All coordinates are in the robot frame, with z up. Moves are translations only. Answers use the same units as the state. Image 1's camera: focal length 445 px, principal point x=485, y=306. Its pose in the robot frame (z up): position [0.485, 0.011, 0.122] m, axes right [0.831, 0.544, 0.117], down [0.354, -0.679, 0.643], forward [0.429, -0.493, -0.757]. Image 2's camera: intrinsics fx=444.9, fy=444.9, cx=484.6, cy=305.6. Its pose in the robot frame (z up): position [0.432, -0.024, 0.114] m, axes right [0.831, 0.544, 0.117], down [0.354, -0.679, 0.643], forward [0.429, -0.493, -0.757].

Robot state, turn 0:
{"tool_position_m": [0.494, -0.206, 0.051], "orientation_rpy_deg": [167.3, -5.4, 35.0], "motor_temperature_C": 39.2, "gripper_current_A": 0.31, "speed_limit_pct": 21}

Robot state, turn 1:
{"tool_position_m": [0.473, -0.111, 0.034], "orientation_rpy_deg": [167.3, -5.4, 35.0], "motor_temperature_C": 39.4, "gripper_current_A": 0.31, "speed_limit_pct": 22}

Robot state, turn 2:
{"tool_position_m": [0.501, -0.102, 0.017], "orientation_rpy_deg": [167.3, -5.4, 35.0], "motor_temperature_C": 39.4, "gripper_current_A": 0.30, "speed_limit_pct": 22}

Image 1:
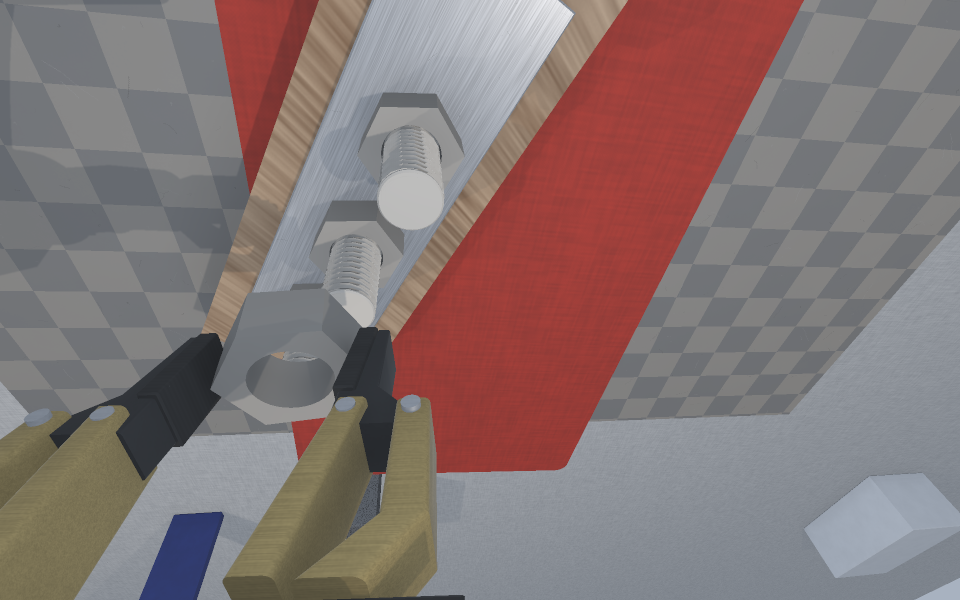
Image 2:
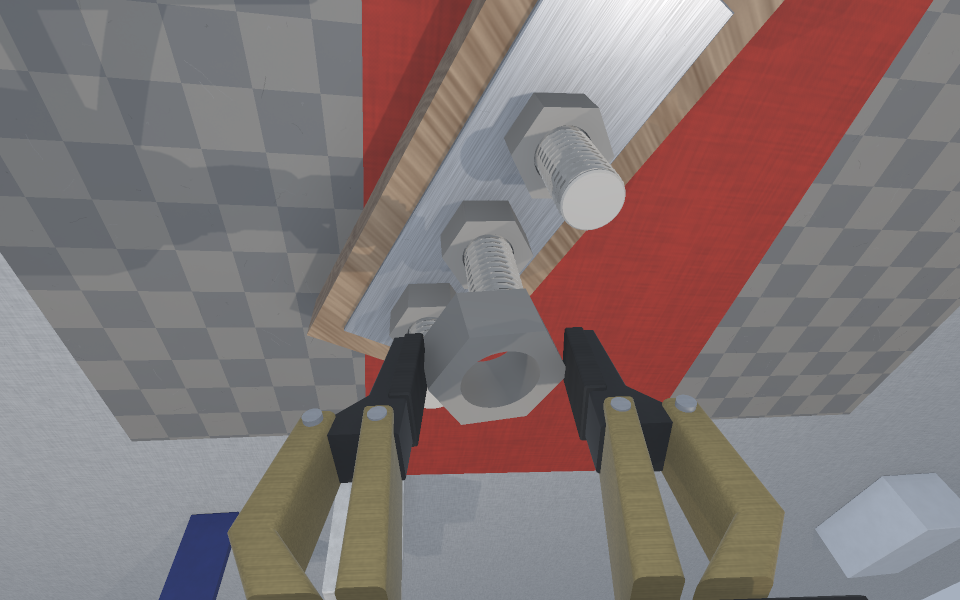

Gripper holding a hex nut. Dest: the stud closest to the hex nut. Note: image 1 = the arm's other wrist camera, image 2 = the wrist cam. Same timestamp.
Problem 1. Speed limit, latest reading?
22%
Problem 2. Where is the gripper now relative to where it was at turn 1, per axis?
[0.028, 0.009, -0.017]
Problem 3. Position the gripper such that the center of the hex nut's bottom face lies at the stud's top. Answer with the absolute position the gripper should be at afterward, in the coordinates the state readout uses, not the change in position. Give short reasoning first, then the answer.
Now at [0.501, -0.102, 0.017]
Move by [0.017, -0.008, -0.028]
x: 0.501 + 0.017 = 0.518
y: -0.102 - 0.008 = -0.110
z: 0.017 - 0.028 = -0.011
Answer: [0.518, -0.110, -0.011]
